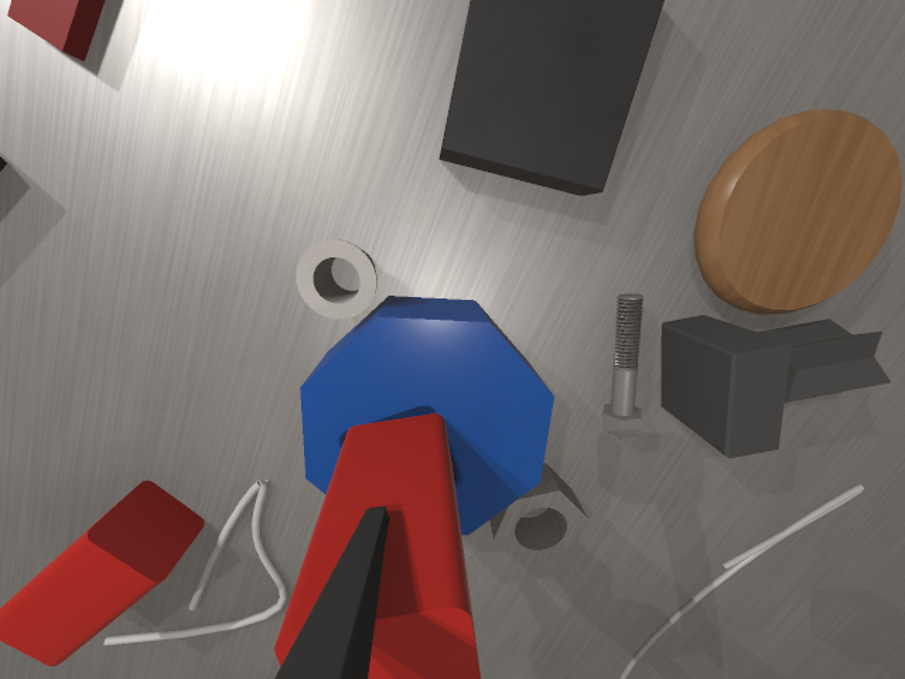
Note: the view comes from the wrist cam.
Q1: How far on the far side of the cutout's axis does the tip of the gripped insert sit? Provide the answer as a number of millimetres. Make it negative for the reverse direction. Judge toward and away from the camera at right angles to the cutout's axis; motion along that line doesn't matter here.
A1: 0.0

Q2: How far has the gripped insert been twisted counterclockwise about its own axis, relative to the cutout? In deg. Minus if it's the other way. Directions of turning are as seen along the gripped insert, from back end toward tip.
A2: -11
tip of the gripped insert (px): [402, 461]
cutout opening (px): [402, 460]
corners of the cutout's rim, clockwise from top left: [337, 436], [432, 404], [463, 483], [376, 511]
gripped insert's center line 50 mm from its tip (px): [394, 589]
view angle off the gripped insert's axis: 35 deg
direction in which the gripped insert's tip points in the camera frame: [-0.07, -0.32, 0.94]

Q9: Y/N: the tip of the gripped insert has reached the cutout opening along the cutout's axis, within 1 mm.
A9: yes
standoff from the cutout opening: 0.5 mm
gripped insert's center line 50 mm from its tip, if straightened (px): [390, 588]
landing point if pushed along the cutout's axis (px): [402, 460]
